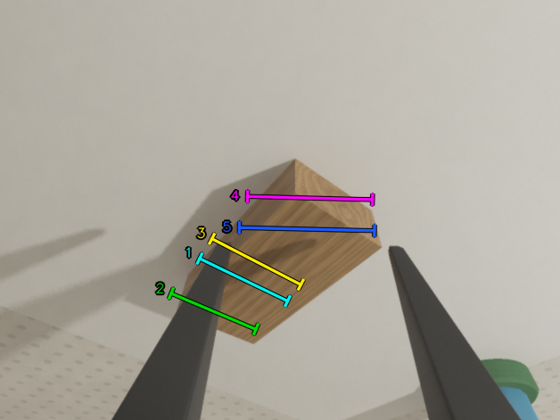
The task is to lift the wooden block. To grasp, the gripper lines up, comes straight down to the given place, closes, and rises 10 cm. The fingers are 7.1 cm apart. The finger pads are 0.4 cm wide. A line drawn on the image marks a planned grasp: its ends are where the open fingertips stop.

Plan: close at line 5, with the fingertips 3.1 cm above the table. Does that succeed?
No.
